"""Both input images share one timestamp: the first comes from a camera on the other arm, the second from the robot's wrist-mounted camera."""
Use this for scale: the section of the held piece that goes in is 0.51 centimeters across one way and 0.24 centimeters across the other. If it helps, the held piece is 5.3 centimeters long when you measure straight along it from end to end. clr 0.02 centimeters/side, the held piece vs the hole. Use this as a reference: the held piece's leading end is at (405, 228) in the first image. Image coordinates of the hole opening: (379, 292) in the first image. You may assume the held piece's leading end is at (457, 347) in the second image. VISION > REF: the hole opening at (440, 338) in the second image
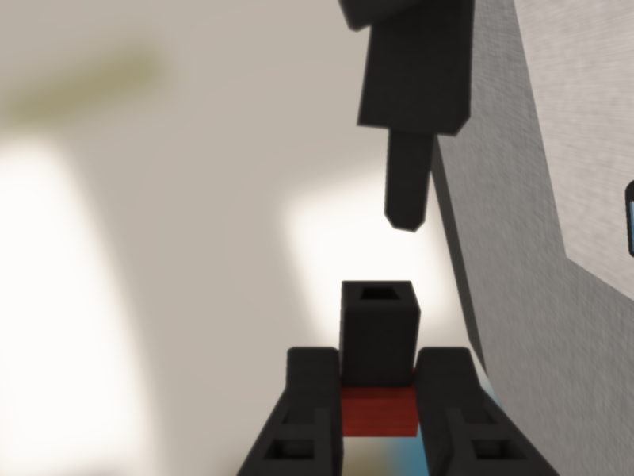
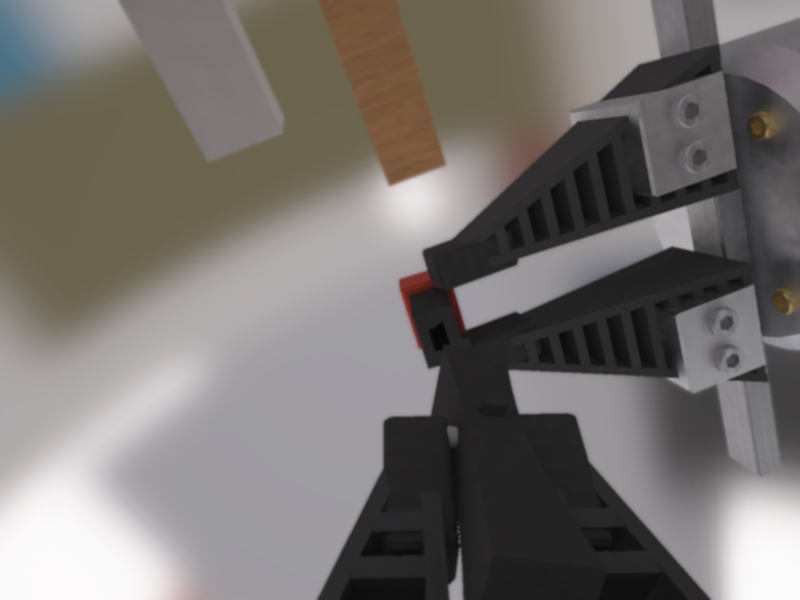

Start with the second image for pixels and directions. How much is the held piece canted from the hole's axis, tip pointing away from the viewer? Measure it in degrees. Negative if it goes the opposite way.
-1
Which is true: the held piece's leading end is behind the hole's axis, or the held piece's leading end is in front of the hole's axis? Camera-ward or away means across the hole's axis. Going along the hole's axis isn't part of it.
in front
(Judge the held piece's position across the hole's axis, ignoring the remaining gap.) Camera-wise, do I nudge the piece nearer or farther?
farther
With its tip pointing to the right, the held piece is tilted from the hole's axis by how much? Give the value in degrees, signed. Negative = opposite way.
0
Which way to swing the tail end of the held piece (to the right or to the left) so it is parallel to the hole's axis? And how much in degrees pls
0°
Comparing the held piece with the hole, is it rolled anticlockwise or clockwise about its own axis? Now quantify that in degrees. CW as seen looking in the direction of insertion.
clockwise, 26°
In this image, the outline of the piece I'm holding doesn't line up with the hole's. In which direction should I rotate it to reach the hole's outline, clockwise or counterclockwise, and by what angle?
Counterclockwise, 26°.
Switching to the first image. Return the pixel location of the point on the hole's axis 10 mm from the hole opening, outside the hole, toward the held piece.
(384, 229)
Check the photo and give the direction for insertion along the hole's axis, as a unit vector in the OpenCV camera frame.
[0.00, 0.87, 0.48]
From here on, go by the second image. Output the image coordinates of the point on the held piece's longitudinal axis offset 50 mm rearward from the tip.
(524, 587)
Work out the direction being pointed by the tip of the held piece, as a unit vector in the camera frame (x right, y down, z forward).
[-0.01, -0.31, 0.95]
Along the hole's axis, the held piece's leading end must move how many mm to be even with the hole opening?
11 mm
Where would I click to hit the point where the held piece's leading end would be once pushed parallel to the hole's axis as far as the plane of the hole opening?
(450, 323)
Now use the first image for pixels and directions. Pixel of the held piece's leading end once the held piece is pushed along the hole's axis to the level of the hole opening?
(397, 303)
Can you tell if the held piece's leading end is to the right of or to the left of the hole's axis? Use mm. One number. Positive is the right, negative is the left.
+3
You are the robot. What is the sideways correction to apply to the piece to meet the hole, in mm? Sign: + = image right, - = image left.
-3 mm
